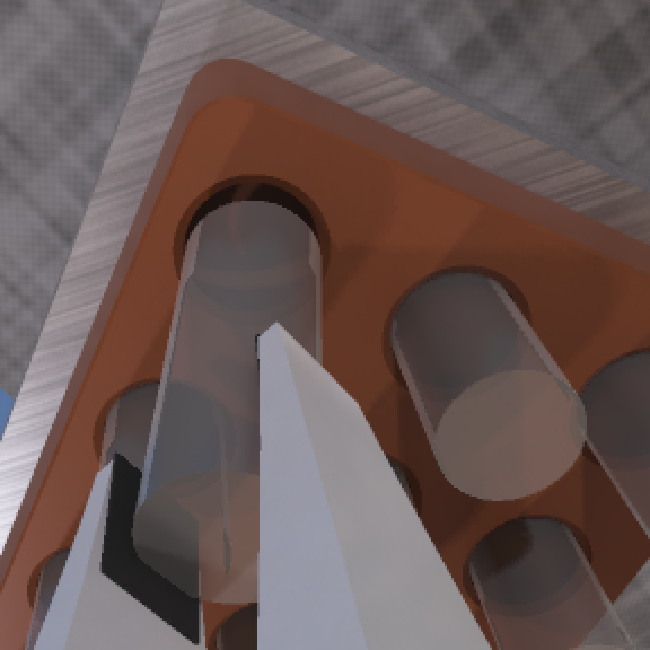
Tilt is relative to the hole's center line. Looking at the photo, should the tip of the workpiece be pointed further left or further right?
It should be pointed further left.

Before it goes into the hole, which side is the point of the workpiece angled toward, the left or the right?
It's angled toward the right.

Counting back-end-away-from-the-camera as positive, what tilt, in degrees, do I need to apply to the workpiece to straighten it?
-9 degrees
